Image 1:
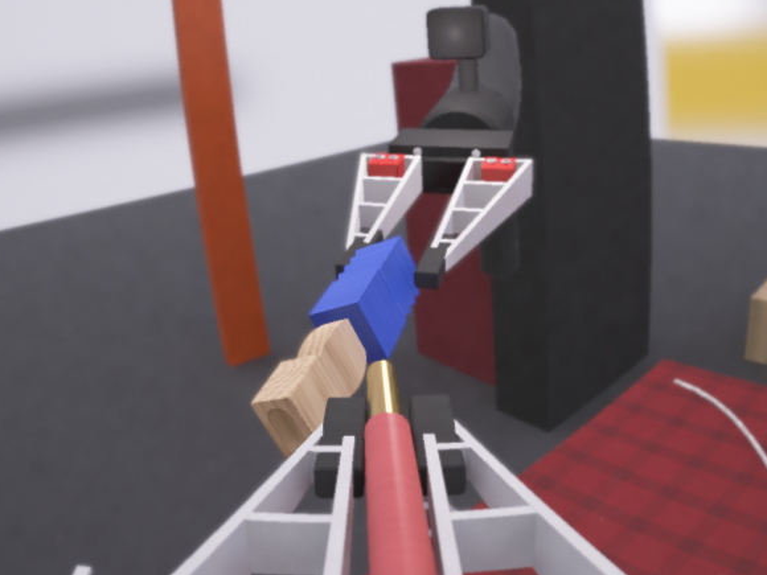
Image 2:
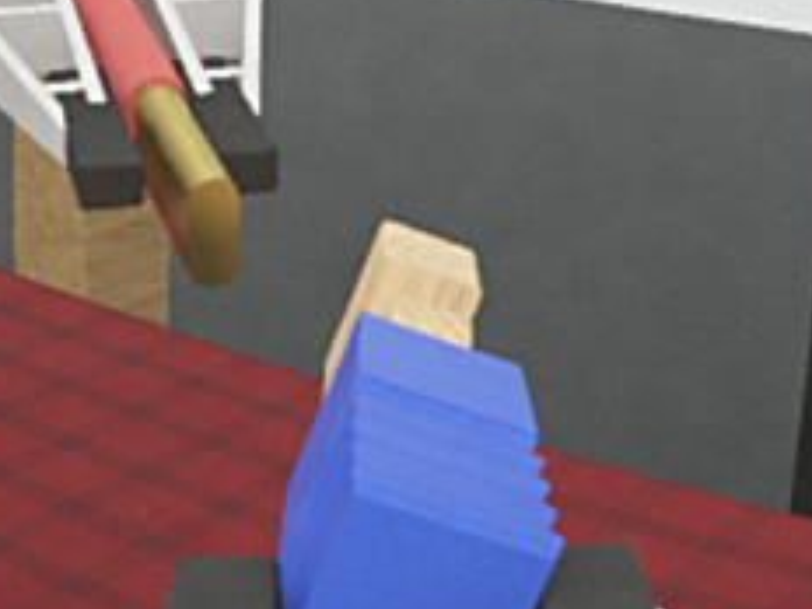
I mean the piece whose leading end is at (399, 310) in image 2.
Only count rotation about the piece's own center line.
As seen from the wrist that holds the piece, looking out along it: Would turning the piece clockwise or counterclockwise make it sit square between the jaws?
counterclockwise
